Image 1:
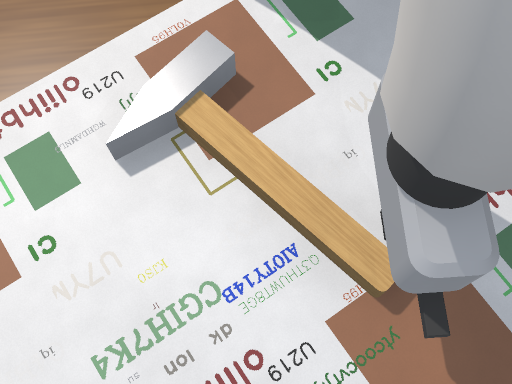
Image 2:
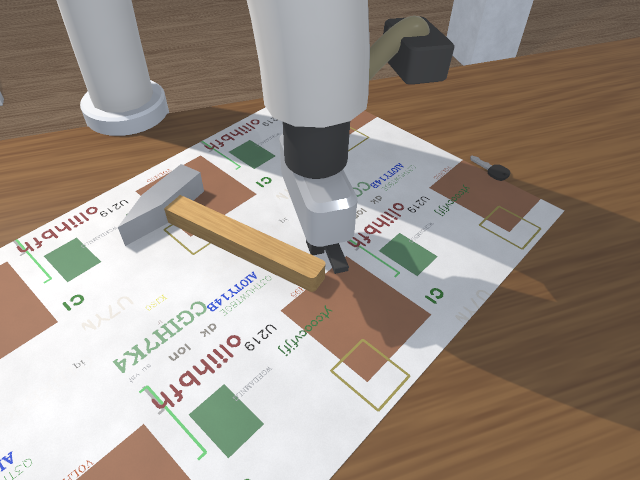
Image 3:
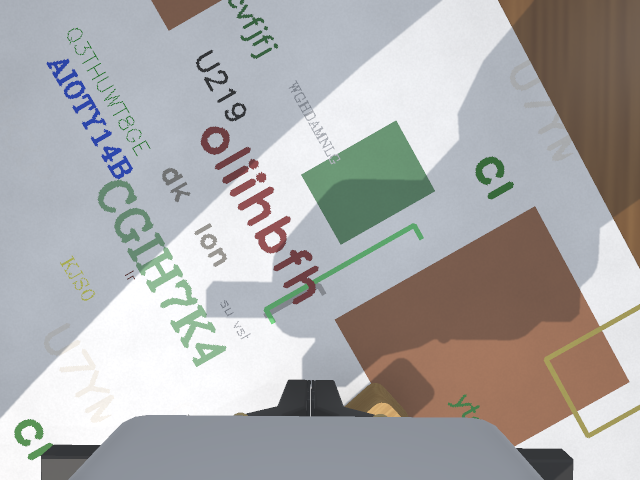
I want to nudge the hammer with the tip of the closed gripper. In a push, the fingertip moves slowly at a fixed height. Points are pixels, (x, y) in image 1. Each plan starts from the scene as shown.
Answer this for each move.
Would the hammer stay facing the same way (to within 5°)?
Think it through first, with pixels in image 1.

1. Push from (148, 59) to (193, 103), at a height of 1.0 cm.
Center of mass: (188, 100)
Looking along the push, its line passes 0.1 cm left of the center of mass.
That leaves almost no lever to turn it.
Answer: Yes.

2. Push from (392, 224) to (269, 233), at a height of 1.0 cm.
Center of mass: (188, 100)
Looking along the push, its line passes 8.3 cm left of the center of mass.
Pushing on the left turns it clockwise.
Answer: No.

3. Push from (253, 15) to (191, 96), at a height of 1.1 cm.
Center of mass: (188, 100)
The line of the push goes through the center of mass.
That leaves almost no lever to turn it.
Answer: Yes.
